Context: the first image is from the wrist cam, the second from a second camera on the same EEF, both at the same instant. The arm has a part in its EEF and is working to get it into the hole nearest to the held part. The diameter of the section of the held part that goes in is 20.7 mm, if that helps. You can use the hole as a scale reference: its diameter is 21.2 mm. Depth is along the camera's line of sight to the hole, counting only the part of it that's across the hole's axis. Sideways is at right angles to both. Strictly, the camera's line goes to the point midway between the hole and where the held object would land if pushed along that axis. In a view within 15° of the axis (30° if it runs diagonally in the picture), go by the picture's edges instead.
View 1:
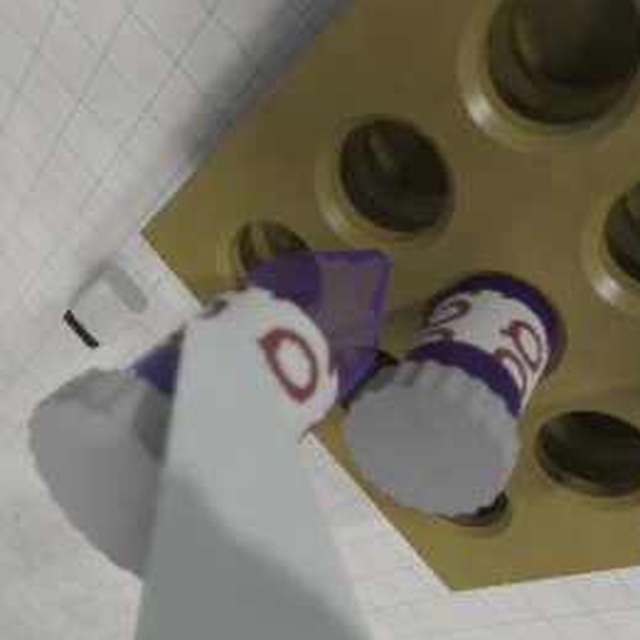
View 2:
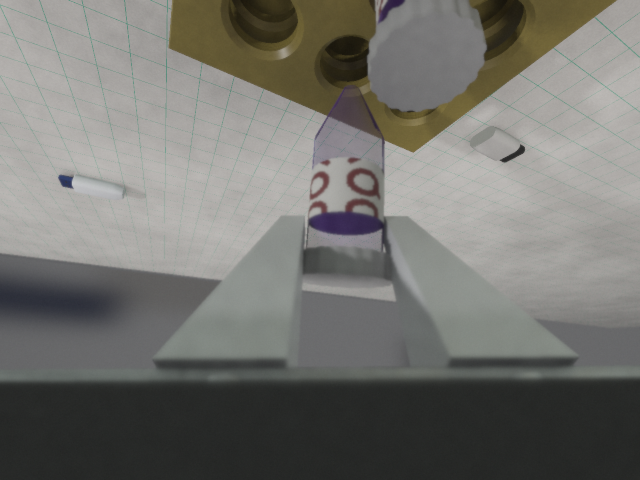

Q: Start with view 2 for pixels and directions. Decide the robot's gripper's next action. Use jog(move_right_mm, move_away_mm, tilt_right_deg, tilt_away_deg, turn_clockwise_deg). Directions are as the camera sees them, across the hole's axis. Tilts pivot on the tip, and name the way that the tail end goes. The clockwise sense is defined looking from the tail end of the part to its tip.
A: jog(-0.6, 7.3, 2, -6, 0)
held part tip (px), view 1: (375, 265)
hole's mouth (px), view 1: (381, 190)
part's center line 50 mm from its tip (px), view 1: (166, 450)
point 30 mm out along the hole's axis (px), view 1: (298, 283)
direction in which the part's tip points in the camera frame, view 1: [0.60, -0.58, 0.55]
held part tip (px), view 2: (351, 91)
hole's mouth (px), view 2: (349, 69)
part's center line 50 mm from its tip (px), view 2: (344, 246)
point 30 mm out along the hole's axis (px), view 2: (349, 137)
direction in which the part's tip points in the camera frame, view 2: [0.06, -0.96, 0.27]
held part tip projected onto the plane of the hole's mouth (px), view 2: (351, 49)
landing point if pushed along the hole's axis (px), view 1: (420, 209)
